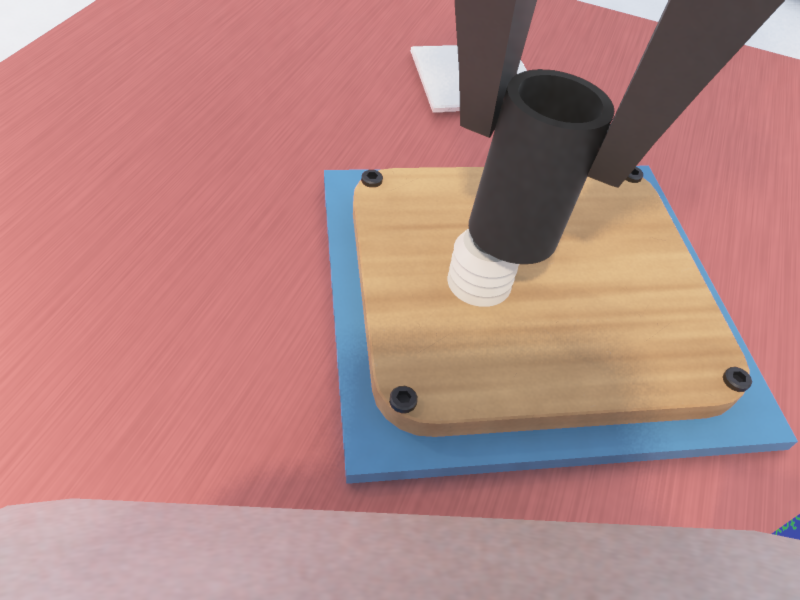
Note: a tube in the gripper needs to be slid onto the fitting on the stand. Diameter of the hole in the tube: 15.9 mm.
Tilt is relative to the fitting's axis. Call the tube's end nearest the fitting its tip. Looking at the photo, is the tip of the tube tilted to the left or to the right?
To the left.

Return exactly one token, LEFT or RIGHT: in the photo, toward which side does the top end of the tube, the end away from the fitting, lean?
RIGHT

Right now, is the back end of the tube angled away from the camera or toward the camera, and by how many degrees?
Away from the camera, 3 degrees
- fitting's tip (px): [490, 242]
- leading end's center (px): [512, 232]
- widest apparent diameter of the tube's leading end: 92 px
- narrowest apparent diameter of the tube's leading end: 58 px
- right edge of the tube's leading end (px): [556, 246]
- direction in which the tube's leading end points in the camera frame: [-0.13, 0.66, 0.74]
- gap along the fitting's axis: 3.3 mm
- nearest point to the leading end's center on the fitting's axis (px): [493, 231]
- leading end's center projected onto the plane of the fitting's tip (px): [509, 243]
